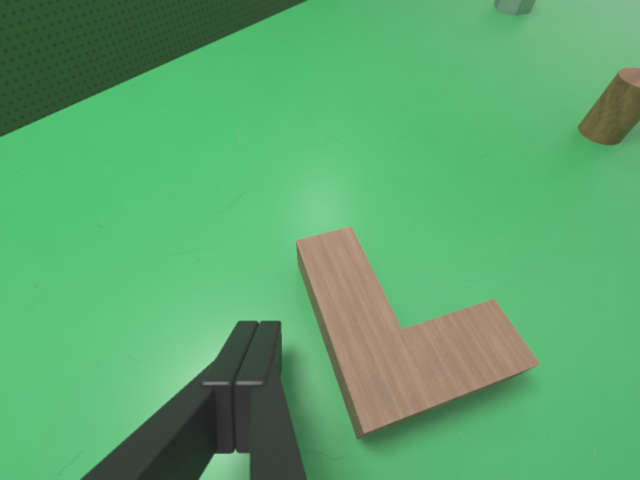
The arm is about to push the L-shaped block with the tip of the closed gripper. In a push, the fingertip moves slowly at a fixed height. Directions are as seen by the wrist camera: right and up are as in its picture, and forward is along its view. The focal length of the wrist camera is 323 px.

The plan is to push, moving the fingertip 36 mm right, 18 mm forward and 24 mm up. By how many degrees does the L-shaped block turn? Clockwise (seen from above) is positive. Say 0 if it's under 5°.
23

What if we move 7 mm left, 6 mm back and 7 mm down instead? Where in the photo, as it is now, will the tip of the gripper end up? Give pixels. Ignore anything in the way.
(239, 368)

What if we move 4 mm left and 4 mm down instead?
(249, 354)

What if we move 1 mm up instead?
(259, 342)

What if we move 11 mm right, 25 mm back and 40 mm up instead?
(278, 248)

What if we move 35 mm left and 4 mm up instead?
(174, 335)

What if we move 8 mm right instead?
(279, 345)
